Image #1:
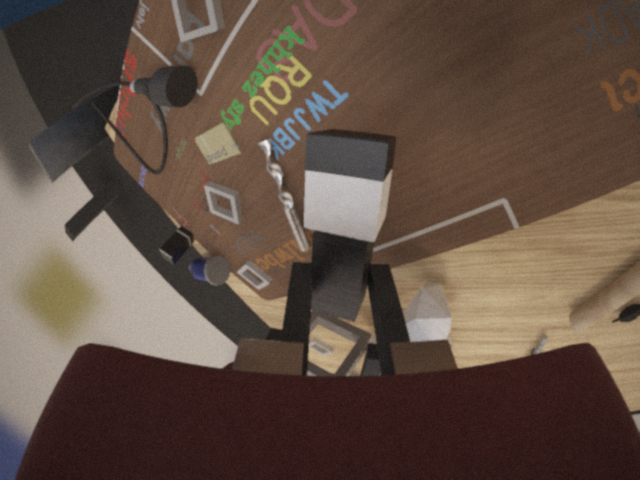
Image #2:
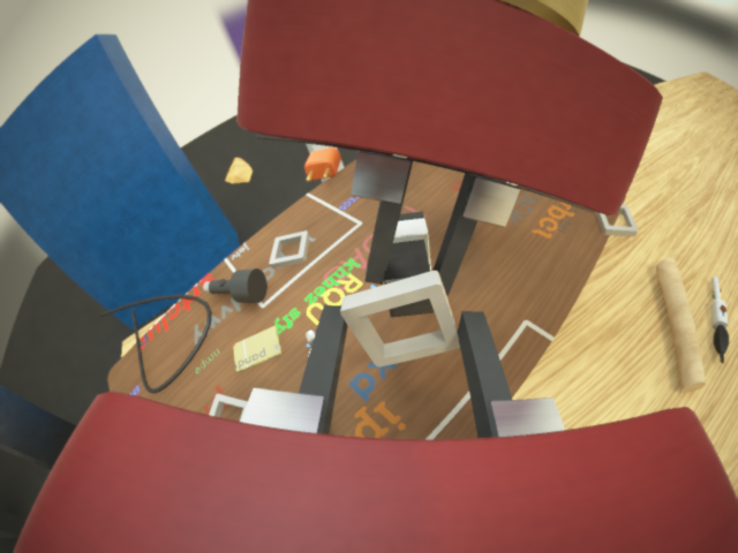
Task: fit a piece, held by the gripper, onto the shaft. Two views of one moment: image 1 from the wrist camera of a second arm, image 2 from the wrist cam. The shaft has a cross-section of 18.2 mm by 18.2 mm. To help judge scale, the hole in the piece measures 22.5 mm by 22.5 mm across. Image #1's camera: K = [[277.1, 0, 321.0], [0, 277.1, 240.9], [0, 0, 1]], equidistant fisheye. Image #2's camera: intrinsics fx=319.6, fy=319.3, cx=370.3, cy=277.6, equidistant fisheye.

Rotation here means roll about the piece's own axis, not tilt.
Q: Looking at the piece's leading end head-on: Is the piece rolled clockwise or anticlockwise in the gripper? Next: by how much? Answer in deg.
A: 23° clockwise
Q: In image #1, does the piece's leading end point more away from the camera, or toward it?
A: Toward
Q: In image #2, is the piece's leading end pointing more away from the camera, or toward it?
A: Away
